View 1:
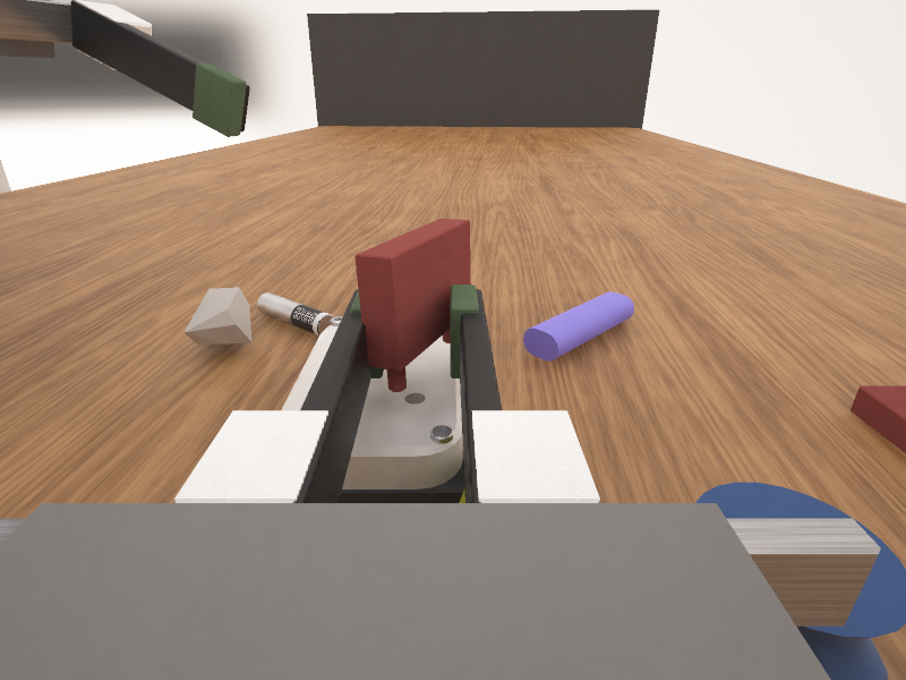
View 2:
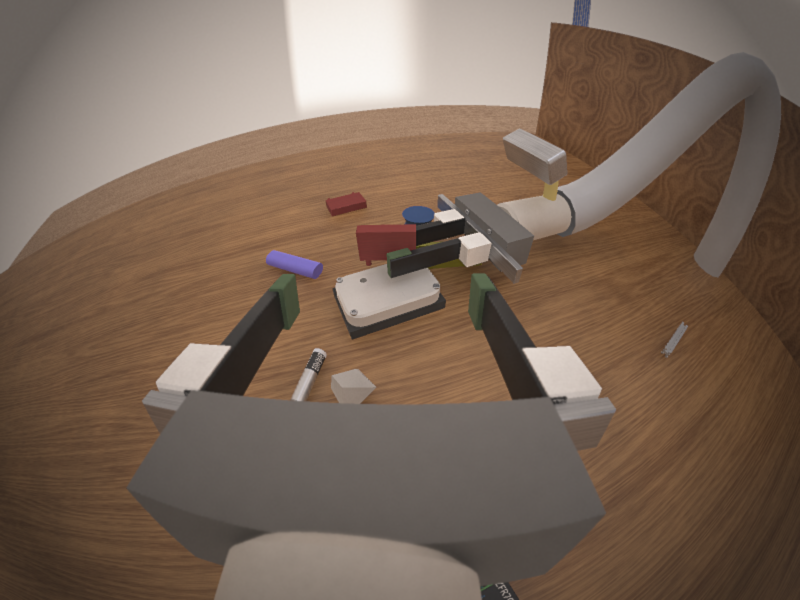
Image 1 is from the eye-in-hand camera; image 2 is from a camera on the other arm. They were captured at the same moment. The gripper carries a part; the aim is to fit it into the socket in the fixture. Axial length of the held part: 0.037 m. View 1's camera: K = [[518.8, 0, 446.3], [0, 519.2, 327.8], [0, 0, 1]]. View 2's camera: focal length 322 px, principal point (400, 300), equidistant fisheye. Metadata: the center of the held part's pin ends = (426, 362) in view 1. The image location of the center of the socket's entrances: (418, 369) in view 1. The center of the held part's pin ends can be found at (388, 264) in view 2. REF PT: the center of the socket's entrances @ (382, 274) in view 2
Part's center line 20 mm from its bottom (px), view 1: (422, 297)
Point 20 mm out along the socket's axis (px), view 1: (416, 309)
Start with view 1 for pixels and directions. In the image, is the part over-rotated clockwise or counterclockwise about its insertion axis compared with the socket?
clockwise
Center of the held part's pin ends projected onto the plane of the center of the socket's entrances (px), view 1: (426, 381)
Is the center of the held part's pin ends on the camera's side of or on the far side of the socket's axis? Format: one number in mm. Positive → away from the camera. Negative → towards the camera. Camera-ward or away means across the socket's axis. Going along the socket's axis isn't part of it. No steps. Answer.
-7.6
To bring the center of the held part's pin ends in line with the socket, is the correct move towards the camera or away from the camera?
Away
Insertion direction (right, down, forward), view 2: [0.01, 0.69, 0.72]
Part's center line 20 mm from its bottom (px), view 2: (387, 245)
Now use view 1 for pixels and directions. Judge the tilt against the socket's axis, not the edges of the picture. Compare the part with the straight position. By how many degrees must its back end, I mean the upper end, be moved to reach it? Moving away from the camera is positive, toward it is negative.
-2.4°
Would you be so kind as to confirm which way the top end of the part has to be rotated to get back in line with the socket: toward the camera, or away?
Toward
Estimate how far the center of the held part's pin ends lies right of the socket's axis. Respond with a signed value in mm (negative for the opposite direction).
2.5
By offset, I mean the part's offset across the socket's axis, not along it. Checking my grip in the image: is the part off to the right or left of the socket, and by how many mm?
Right, 2.5 mm
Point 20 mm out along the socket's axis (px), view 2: (380, 255)
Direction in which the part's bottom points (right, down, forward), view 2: [0.03, 0.66, 0.75]
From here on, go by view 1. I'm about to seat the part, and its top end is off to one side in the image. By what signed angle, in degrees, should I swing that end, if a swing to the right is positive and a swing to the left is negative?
1.8°
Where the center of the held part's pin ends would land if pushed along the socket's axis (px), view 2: (389, 270)
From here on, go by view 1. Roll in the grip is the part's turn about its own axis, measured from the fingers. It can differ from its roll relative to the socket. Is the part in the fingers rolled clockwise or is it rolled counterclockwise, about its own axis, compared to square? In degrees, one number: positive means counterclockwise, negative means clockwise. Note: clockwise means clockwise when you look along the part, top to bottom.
-25.1
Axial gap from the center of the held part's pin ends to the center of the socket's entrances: 6.3 mm
